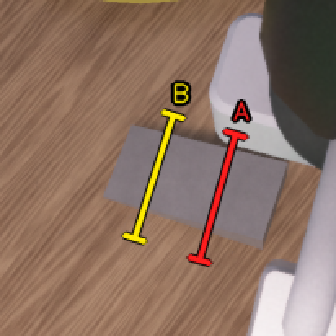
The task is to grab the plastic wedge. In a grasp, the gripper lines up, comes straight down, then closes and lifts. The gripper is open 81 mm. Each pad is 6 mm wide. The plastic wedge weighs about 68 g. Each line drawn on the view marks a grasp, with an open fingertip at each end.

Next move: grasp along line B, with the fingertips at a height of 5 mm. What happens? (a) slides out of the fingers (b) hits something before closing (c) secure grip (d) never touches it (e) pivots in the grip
c
